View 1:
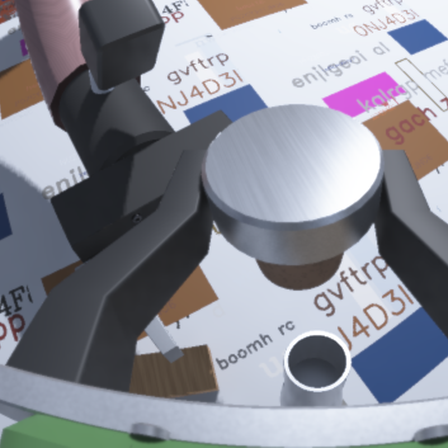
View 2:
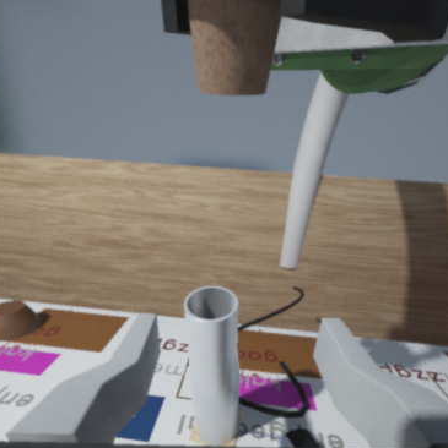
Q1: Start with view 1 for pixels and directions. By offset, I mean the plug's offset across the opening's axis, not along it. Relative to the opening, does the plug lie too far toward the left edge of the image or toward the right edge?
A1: It lies too far toward the left edge.

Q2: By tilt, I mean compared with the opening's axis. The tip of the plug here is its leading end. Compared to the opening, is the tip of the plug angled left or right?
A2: Right.

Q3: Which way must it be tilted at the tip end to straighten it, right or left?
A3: left

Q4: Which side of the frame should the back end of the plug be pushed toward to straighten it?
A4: Right

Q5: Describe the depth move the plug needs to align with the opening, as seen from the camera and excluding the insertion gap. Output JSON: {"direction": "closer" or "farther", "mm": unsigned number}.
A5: {"direction": "farther", "mm": 5}

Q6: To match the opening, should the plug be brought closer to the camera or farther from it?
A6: Farther
